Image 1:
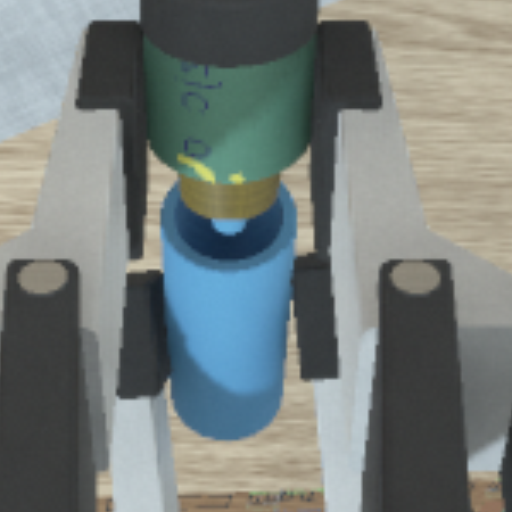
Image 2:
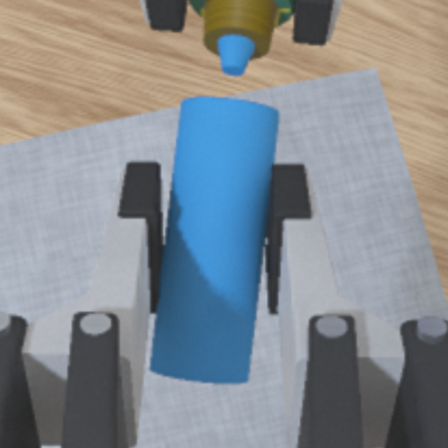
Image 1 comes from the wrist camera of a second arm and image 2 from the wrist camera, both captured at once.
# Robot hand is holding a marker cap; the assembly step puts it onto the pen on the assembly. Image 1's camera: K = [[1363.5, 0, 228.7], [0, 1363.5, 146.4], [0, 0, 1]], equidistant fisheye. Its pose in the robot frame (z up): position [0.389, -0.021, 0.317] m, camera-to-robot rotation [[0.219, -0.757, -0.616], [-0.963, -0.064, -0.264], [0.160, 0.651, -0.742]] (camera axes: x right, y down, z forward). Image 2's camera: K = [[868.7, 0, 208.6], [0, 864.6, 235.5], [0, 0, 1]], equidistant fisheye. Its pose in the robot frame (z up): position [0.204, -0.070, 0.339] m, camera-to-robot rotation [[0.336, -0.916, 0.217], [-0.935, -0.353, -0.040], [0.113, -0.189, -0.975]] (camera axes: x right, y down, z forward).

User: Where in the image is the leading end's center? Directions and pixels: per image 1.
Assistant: x=228, y=215

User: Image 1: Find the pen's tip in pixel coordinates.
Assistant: x=229, y=223

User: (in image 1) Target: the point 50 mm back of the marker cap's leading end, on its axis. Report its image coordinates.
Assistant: x=226, y=384

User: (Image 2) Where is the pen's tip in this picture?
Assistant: x=233, y=71

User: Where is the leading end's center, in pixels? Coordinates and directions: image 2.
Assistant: x=230, y=106

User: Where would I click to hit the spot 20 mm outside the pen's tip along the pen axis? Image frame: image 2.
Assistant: x=220, y=168

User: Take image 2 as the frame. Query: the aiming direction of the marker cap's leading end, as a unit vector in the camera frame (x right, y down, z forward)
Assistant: [0.12, -0.99, 0.02]

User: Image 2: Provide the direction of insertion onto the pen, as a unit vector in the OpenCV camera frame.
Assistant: [0.12, -0.95, 0.28]

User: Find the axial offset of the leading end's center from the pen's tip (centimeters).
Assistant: 0.4 cm

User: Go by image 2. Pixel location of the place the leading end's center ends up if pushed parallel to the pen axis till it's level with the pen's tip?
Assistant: x=233, y=87

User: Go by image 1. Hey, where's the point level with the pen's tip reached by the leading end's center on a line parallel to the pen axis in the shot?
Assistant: x=228, y=191

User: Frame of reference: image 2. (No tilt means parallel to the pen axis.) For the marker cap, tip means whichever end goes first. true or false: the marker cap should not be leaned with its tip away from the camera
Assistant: false

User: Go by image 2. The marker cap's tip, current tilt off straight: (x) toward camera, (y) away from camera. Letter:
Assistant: x

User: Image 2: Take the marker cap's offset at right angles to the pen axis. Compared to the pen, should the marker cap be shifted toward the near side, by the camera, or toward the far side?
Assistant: Toward the near side, 7 mm.

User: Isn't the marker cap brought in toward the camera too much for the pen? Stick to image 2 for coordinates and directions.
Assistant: No

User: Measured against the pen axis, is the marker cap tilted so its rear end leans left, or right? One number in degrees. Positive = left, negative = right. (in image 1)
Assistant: 0
